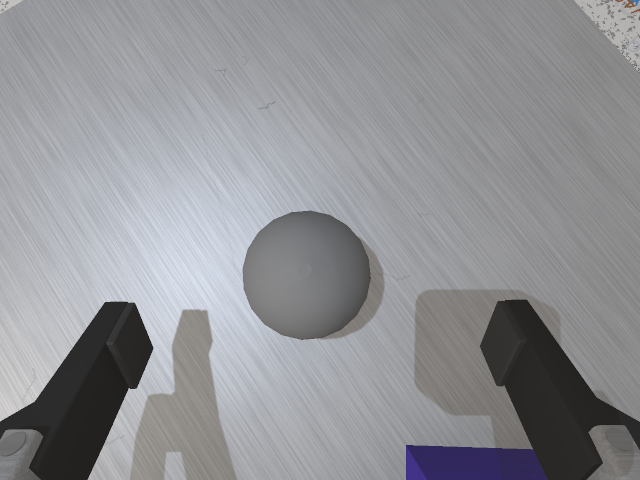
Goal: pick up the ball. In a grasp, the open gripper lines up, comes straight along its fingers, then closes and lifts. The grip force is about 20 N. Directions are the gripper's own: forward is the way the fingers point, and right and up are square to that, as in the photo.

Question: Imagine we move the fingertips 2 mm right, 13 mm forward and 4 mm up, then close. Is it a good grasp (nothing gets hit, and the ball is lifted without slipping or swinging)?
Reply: Yes
